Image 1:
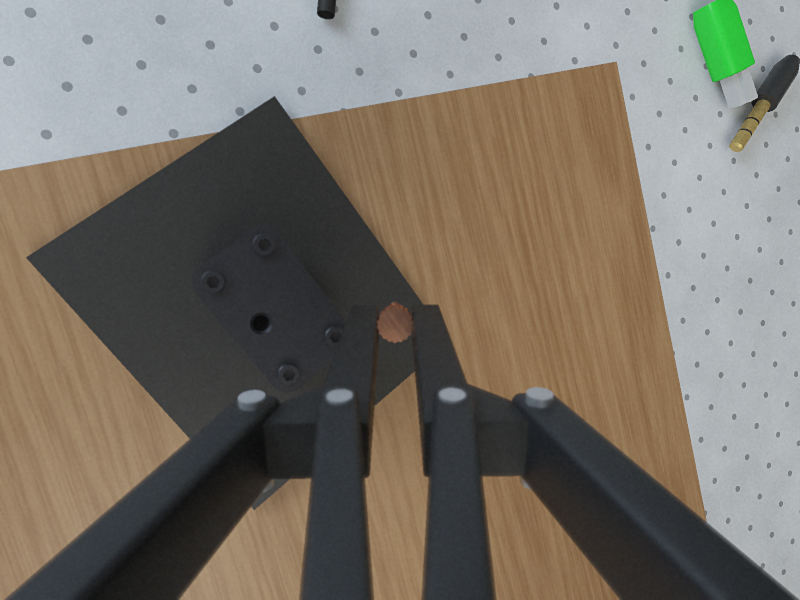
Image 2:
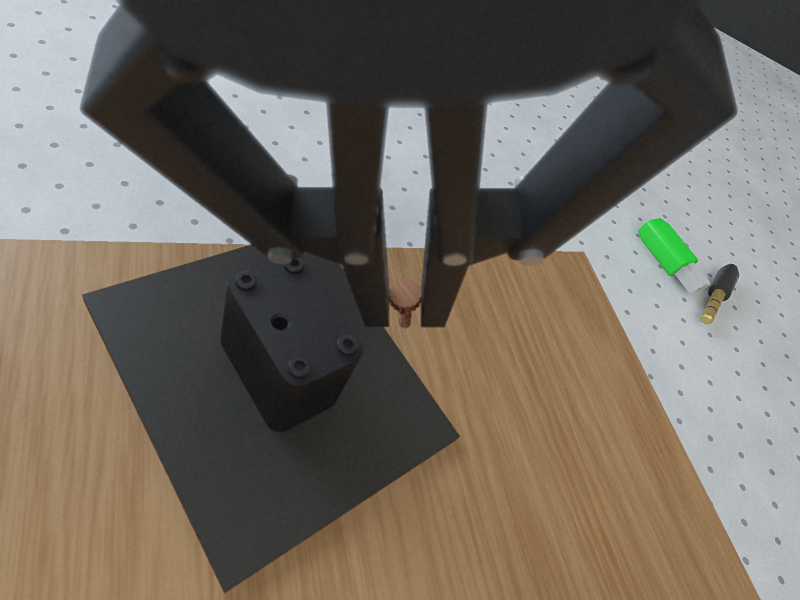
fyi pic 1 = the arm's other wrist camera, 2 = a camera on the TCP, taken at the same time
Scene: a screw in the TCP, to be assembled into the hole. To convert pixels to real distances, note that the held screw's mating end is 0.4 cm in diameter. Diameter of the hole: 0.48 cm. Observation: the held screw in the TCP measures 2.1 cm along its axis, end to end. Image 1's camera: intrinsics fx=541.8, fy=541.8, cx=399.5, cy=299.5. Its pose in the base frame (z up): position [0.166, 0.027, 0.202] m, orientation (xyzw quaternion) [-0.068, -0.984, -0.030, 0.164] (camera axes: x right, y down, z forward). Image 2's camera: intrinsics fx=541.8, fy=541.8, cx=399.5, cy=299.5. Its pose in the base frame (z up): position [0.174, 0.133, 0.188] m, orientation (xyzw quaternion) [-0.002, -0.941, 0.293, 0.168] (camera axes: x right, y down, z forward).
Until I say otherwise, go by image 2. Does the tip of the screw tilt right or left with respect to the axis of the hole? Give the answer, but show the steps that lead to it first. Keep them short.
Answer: Tip at (405, 323)
20 mm back along its center line: (405, 294)
If it were straight, that would be at (426, 287)
The difference has a component of 17.7 px left
At about 3.4 px/mm, that's 17.7 / 3.4 = 5.2 mm
Its tail end leans asin(5.2 / 20) = 15° that way, so its tip points right
So: right
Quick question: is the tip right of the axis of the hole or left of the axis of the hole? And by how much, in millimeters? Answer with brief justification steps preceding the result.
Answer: Tip at (405, 323), hole at (280, 321)
Gap along the axis ≈ 6.9 mm
Pushed straight in, it lands at (398, 333)
Its miss has a component of 111.7 px right
Scale that way ≈ 3.11 px/mm
Offset = 111.7 / 3.11 = 35.9 mm
So: 35.9 mm right
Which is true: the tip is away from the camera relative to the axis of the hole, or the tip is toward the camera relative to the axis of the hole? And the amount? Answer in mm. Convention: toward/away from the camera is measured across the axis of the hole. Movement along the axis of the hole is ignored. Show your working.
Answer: Tip at (405, 323), hole at (280, 321)
Gap along the axis ≈ 6.9 mm
Pushed straight in, it lands at (398, 333)
Its miss has a component of 36.8 px away from the camera
Scale that way ≈ 2.58 px/mm
Offset = 36.8 / 2.58 = 14.3 mm
So: 14.3 mm away
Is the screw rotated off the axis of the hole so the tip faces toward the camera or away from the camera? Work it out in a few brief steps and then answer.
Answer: If it were straight, the screw would be seen about 38° from end-on
It's seen about 25° from end-on
Its tail end leans 38 - 25 = 13° toward the camera, so its tip points away from the camera
So: away
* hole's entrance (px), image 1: (261, 323)
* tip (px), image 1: (395, 308)
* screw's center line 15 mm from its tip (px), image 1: (395, 319)
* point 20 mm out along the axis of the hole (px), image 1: (268, 329)
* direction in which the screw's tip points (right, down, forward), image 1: [-0.01, -0.19, 0.98]
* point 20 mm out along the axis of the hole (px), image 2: (291, 284)
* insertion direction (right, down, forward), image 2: [-0.32, 0.55, 0.77]
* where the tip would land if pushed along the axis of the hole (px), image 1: (388, 307)
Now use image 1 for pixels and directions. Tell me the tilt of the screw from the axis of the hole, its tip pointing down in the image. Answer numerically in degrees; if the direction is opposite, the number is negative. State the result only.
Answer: -9
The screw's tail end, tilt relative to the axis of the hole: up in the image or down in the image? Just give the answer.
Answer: down
